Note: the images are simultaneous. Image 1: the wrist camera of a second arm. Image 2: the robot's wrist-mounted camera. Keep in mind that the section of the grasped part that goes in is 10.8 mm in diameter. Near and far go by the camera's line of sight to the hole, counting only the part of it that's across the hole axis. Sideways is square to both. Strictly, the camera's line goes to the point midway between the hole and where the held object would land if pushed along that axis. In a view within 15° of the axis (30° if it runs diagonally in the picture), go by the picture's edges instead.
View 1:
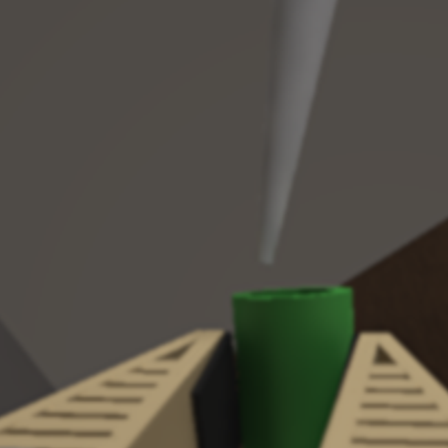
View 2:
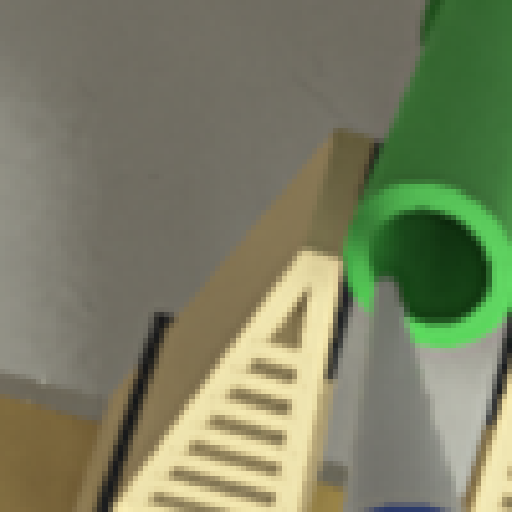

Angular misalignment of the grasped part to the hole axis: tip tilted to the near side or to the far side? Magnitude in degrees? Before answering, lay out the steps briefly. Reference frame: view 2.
Tip at (385, 289)
30 mm back along its center line: (398, 454)
If it were straight, that would be at (318, 470)
The difference has a component of 39.9 px to the near side
At about 10.35 px/mm, that's 39.9 / 10.35 = 3.9 mm
Its tail end leans asin(3.9 / 30) = 7° that way, so its tip points to the far side
Answer: Far side, 7 degrees
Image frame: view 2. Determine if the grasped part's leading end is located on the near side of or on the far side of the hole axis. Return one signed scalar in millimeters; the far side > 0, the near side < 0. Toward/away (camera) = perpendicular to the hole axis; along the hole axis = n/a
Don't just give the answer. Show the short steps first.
View 2: tip at (385, 289), hole at (430, 268)
View 1: tip at (263, 263), hole at (291, 292)
Let g be the gap along the axis, d the offset away from view 2's camera, and s the offset to the right in view 2
s ≈ -3.1 mm
In view 2 it looks 3.3 mm out along the axis: 0.49 g + 0.87 d + 0.01 s = 3.3
In view 1 it looks 3.9 mm out along the axis: 1.0 g - 0.07 d - 0.02 s = 3.9
Solving: g = 4.0 mm, d = 1.6 mm
Answer: 1.6
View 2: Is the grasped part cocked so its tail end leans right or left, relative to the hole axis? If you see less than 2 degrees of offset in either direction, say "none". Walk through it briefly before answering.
Tip at (385, 289)
30 mm back along its center line: (398, 454)
If it were straight, that would be at (318, 470)
The difference has a component of 69.4 px right
At about 12.78 px/mm, that's 69.4 / 12.78 = 5.4 mm
Its tail end leans asin(5.4 / 30) = 10° that way, so its tip points left
Answer: Right
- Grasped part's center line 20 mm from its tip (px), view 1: (287, 110)
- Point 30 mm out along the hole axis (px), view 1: (278, 56)
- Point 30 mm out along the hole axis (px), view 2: (370, 443)
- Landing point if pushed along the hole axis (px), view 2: (393, 268)
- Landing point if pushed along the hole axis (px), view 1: (265, 293)
